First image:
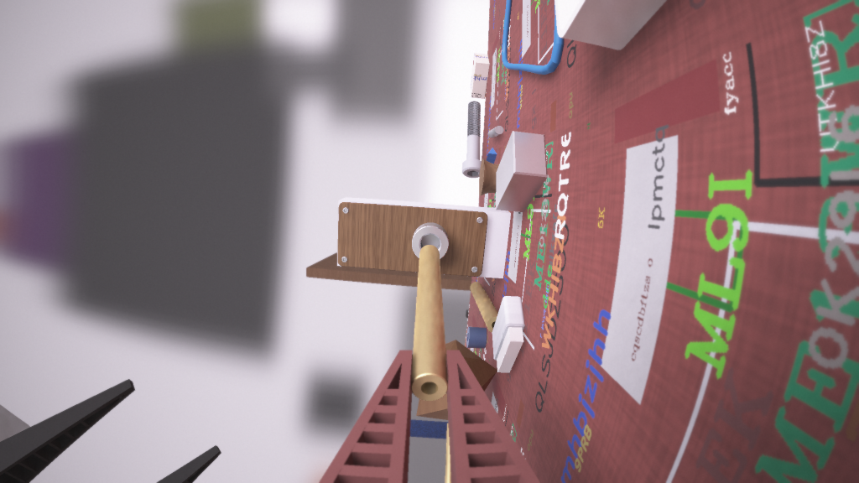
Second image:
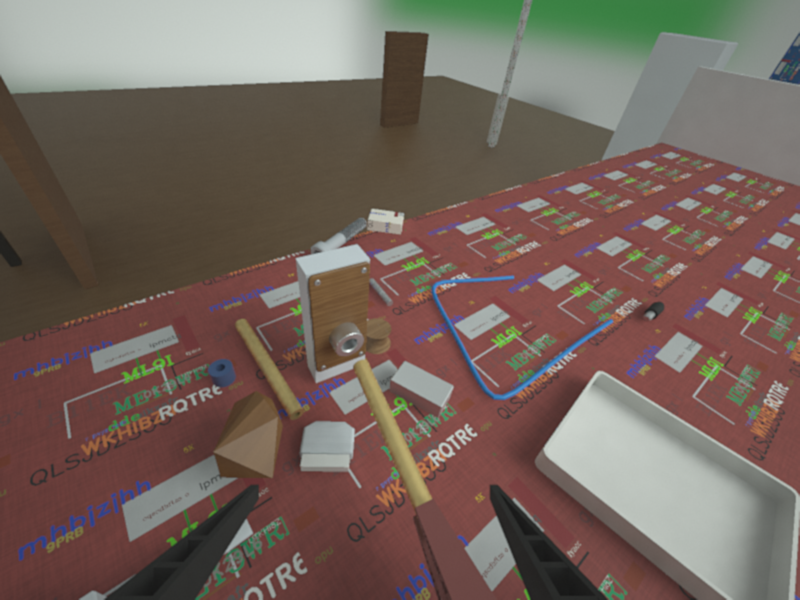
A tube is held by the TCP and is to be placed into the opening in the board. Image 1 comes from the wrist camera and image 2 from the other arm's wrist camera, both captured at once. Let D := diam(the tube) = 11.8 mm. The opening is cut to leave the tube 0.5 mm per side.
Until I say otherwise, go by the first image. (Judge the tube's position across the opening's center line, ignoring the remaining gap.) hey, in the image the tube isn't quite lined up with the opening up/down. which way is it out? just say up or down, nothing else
down
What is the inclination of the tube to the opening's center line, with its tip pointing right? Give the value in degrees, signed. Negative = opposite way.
-1.0
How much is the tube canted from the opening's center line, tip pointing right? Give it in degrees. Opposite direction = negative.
-1.0
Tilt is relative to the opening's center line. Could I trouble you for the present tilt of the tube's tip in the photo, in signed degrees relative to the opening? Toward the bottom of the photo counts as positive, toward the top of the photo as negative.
-6.1°
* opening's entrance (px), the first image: x=430, y=244
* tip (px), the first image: x=429, y=254
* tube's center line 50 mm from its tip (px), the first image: x=429, y=291
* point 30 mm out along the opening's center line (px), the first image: x=429, y=256
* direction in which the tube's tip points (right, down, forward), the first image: [0.00, -0.32, 0.95]
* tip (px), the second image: x=360, y=364
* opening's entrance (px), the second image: x=350, y=345
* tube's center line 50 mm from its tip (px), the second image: x=386, y=422
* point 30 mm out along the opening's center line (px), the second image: x=367, y=373
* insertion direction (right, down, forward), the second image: [-0.51, -0.60, 0.62]
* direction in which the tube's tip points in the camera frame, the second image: [-0.41, -0.65, 0.64]
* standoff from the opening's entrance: 20.9 mm
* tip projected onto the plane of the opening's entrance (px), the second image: x=348, y=345
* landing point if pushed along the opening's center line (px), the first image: x=430, y=246
